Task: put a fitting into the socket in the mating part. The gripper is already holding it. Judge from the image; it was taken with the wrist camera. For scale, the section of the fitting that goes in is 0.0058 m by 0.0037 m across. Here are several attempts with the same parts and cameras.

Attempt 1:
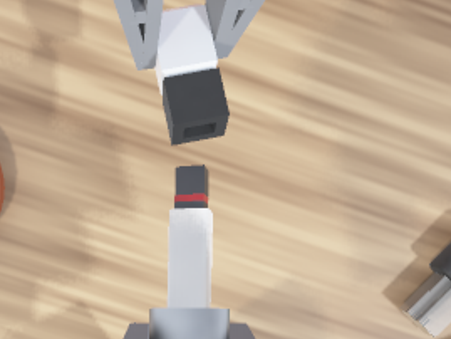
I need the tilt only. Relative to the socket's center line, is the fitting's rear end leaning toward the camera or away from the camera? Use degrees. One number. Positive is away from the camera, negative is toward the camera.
4
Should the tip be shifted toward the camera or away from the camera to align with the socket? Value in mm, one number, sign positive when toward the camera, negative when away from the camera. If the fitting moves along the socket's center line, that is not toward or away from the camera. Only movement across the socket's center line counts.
0
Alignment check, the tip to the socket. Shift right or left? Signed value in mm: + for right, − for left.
3
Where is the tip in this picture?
[192, 168]

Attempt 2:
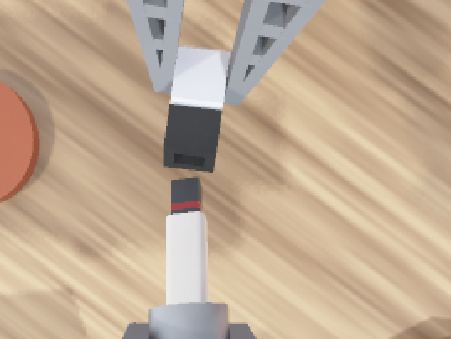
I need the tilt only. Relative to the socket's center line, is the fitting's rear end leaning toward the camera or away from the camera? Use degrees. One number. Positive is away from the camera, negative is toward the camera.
-6
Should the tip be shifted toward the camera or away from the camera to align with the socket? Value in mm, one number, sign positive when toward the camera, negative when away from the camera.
0
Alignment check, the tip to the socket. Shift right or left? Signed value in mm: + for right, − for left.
0
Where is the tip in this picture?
[186, 182]

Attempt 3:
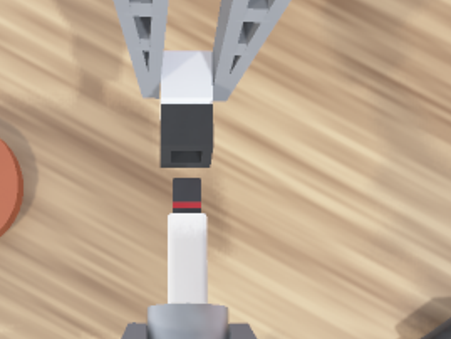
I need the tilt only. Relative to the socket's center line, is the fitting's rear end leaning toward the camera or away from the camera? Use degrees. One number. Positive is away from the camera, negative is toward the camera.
0
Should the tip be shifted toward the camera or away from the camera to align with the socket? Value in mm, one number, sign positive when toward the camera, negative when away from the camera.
0
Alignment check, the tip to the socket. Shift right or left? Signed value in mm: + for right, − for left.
0
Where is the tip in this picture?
[186, 182]

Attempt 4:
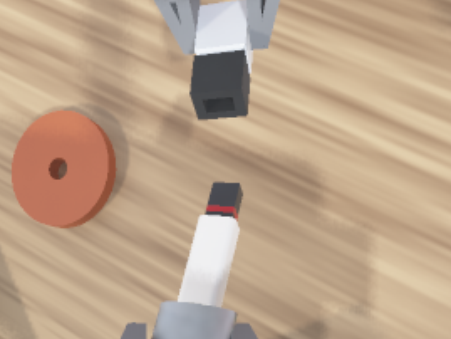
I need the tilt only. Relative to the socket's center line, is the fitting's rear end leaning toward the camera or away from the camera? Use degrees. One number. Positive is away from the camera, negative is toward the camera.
0
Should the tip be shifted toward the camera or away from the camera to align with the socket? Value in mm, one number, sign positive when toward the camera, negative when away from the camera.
3
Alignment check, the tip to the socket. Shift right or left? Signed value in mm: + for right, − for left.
-3
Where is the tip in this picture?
[228, 187]

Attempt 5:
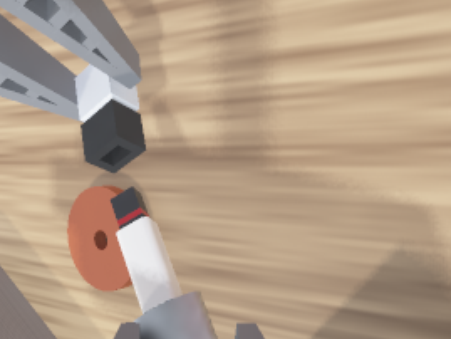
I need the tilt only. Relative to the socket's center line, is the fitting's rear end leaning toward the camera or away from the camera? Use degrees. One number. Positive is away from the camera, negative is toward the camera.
-3
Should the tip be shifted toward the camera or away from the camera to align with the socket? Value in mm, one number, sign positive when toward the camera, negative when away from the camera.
-3
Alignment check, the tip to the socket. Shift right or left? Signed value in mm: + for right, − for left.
-1
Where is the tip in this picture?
[125, 195]

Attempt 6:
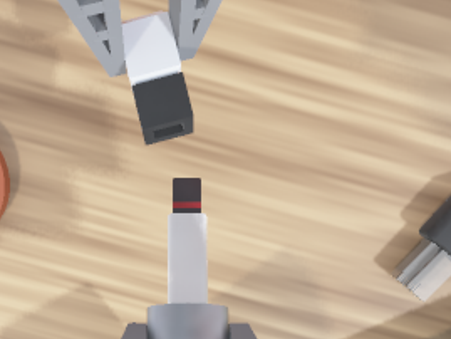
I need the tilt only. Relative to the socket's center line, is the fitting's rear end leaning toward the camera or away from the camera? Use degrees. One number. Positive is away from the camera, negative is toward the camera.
-13
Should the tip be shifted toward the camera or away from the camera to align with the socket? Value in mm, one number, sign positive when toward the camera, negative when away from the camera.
-1
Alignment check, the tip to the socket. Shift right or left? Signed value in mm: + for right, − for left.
-1
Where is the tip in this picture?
[186, 182]

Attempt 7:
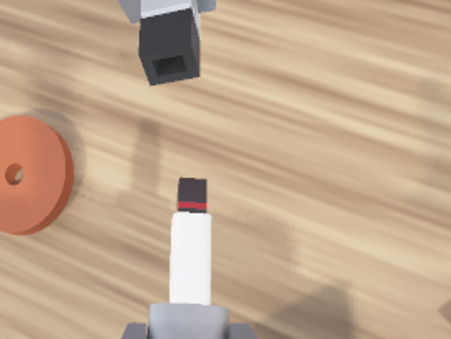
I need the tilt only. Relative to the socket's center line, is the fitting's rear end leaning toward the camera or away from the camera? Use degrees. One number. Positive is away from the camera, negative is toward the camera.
6
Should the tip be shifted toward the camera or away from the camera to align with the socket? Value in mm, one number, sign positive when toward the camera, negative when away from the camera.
10
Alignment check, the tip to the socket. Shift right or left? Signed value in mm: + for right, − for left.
-5
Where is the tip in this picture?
[192, 182]
